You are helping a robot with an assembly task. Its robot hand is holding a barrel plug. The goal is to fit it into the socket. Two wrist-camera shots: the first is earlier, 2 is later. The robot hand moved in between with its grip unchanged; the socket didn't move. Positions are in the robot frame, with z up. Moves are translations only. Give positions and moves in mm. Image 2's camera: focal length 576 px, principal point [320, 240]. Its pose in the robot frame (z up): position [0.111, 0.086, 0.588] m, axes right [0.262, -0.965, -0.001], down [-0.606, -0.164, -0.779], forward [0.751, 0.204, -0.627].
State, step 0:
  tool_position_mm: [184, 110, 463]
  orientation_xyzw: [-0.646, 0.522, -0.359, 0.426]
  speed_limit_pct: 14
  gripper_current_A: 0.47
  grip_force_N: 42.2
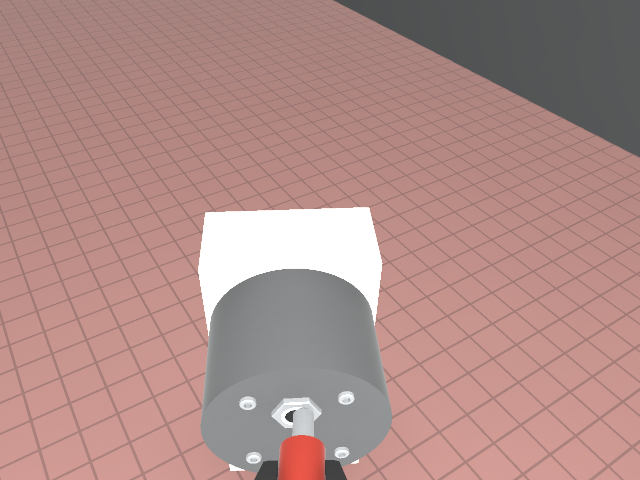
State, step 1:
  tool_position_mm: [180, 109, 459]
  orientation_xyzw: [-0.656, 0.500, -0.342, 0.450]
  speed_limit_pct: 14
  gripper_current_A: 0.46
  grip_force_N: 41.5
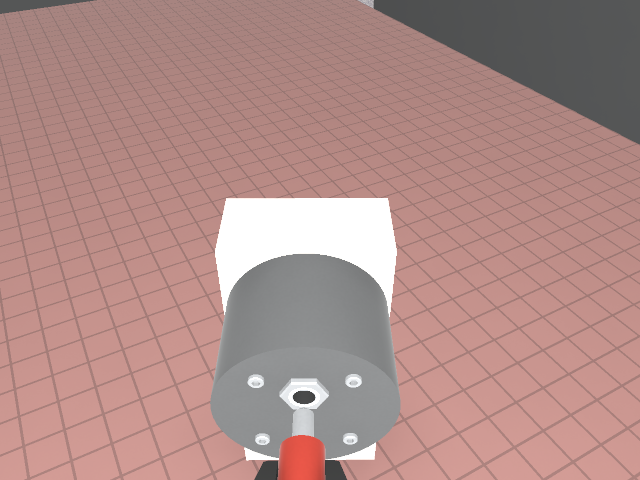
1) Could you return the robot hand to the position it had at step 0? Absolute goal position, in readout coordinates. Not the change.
[184, 110, 463]
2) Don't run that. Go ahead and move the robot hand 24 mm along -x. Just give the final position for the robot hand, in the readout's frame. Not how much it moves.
[156, 109, 459]
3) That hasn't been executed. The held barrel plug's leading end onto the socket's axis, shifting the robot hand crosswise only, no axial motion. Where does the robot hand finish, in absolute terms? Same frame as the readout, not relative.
[180, 109, 460]
